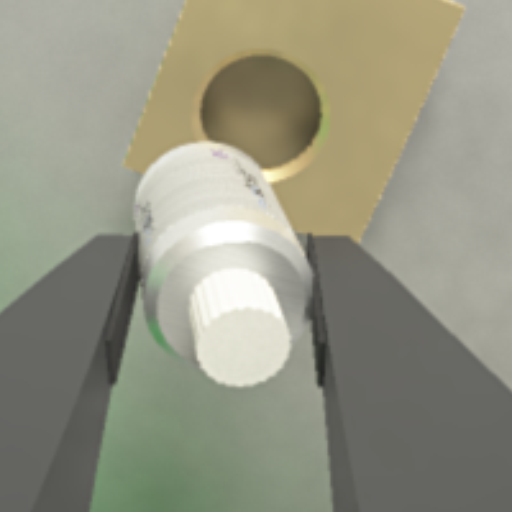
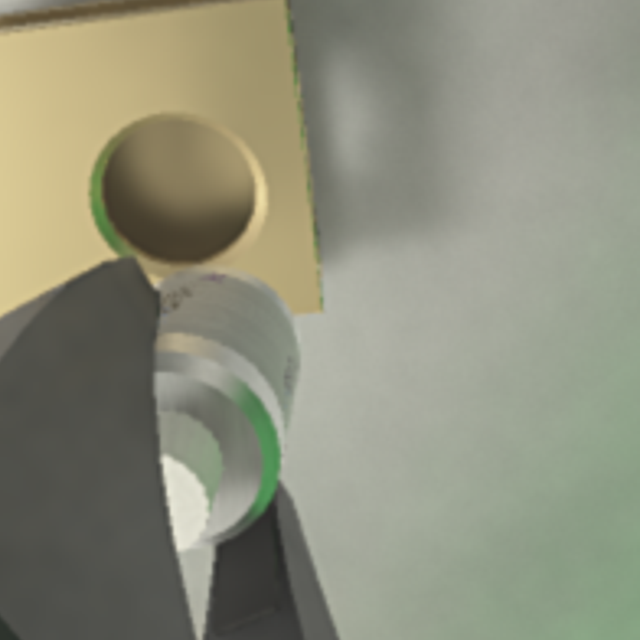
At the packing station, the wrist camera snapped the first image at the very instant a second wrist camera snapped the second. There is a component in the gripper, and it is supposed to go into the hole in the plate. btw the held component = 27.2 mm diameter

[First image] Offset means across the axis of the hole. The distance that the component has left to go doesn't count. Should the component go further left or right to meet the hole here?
right

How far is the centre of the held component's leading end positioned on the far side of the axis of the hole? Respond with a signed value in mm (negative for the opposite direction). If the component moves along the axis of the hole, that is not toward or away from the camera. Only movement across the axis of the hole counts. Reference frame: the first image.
+5.9

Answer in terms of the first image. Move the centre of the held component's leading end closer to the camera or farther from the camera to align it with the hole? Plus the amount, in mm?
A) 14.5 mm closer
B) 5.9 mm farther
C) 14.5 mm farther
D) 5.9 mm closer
D

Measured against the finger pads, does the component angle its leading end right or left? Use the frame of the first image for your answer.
left

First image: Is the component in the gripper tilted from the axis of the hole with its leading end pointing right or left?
left

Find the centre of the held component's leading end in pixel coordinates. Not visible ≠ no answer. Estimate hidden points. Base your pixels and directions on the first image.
[202, 203]

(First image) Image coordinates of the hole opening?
[261, 116]

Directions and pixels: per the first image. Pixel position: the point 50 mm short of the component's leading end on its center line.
[239, 332]

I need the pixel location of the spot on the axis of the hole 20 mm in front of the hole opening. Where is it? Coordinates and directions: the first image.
[261, 142]

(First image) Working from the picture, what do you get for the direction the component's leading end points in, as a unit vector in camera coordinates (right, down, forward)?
[-0.16, -0.19, 0.97]

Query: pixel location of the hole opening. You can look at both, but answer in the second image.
[177, 198]

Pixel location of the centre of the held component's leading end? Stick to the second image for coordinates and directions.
[215, 345]

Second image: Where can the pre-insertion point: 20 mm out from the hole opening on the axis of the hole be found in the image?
[165, 238]

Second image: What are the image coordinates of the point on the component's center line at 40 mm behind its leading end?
[170, 452]

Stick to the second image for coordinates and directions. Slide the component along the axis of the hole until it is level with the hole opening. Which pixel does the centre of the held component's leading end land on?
[230, 237]

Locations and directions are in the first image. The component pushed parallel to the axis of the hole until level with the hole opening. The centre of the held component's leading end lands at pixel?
[213, 136]
